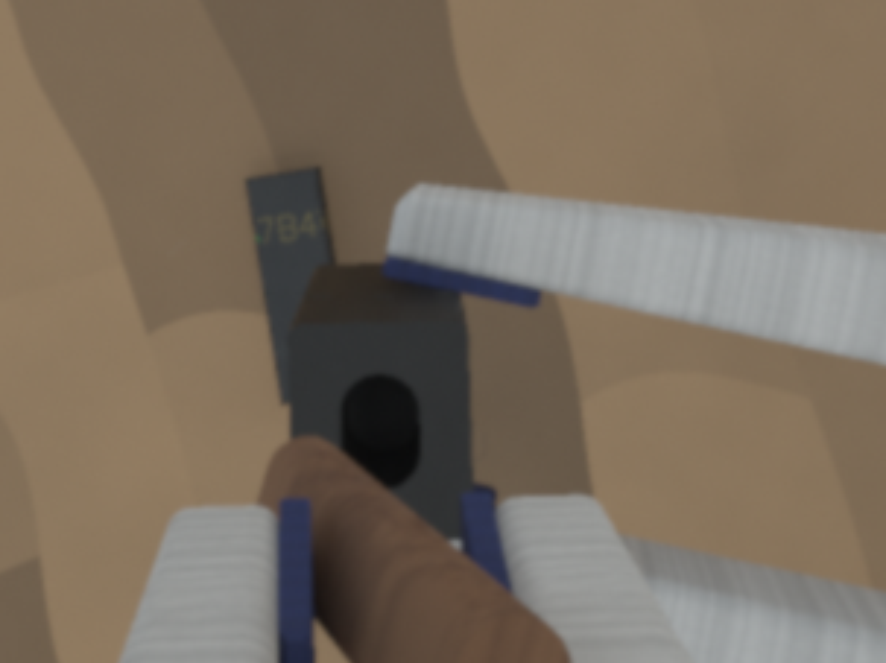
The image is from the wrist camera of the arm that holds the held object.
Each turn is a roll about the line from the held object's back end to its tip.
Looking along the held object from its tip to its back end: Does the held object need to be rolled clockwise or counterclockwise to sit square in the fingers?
clockwise
